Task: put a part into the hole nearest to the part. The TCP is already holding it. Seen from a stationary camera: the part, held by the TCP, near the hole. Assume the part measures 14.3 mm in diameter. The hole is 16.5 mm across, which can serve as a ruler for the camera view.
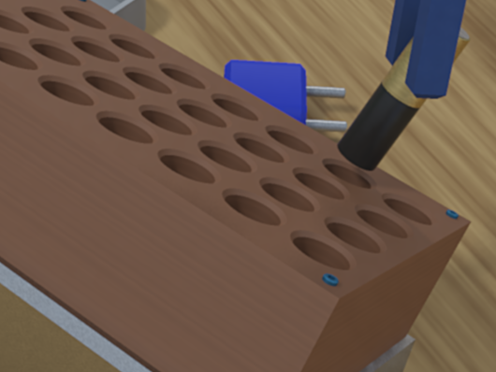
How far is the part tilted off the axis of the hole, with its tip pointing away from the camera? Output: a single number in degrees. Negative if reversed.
4
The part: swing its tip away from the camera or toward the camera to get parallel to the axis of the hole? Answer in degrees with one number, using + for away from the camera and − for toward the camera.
-4
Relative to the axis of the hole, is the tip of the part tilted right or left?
left
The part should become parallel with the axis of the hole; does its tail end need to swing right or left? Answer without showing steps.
left
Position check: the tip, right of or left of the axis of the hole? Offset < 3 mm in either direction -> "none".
none
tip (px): (355, 157)
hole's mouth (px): (349, 173)
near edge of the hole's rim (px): (345, 180)
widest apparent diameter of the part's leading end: 45 px
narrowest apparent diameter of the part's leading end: 16 px
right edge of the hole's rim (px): (372, 184)
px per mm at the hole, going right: 3.2
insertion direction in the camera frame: [-0.36, 0.83, 0.42]
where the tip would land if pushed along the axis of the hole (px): (347, 173)
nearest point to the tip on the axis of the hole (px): (357, 157)
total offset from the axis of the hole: 1.4 mm
